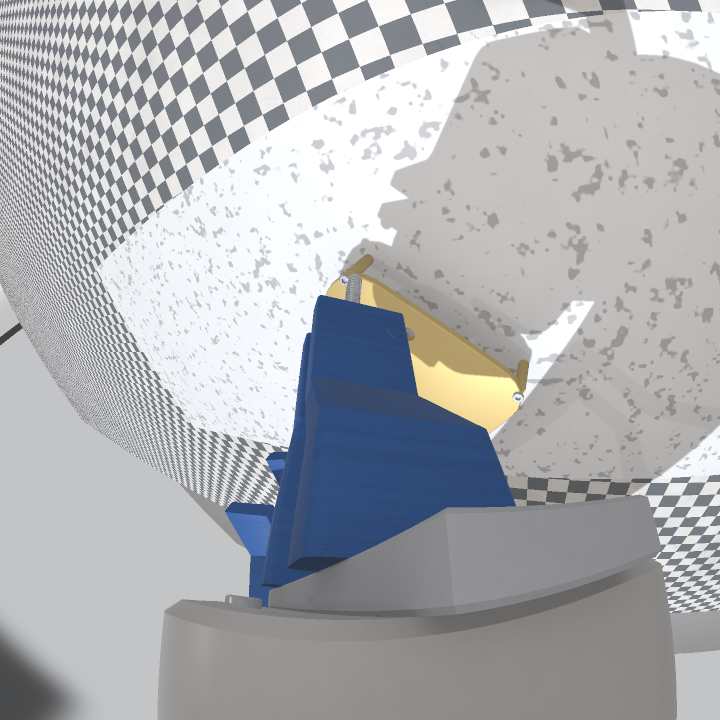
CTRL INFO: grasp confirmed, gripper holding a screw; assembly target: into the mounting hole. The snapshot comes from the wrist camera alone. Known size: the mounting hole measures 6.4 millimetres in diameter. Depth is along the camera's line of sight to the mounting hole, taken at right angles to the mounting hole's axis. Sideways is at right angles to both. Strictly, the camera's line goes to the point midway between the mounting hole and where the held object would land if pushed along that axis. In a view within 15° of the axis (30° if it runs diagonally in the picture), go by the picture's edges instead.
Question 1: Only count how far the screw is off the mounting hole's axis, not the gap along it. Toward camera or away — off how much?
12 mm toward the camera.

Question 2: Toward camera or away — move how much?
12 mm away from the camera.

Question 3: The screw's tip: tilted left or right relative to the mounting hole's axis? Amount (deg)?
22° left

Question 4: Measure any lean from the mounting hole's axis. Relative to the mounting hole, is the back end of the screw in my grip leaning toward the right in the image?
Yes

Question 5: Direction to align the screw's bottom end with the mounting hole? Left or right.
Right

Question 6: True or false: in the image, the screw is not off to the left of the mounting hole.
False
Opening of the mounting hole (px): (407, 334)
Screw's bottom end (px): (354, 279)
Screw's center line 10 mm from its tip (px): (353, 295)
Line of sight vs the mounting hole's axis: 39°
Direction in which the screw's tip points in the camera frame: [0.07, -0.68, 0.73]
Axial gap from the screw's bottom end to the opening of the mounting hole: 10 mm
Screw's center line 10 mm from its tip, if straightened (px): (341, 292)
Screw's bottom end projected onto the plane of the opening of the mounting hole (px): (367, 267)
